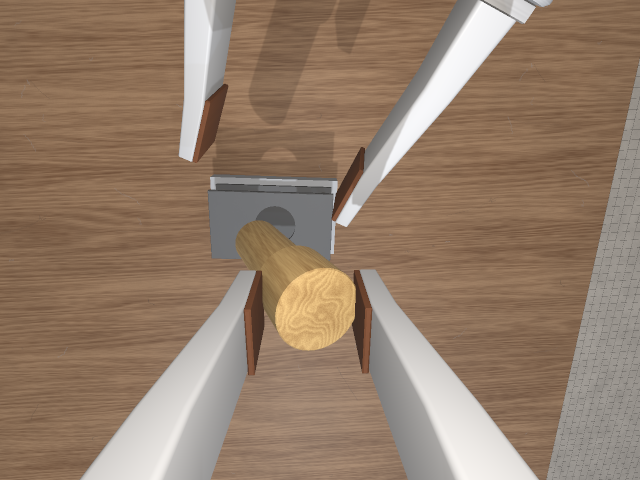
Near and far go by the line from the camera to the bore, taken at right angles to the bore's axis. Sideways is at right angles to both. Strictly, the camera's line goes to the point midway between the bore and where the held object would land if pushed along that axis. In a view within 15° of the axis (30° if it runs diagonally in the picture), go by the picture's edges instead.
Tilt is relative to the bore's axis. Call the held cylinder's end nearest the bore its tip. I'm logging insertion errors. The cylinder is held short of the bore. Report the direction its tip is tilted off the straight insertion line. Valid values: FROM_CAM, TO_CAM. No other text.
FROM_CAM
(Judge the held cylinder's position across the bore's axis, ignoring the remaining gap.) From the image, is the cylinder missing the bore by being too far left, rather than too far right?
Yes
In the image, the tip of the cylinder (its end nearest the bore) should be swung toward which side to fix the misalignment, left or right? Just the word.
right
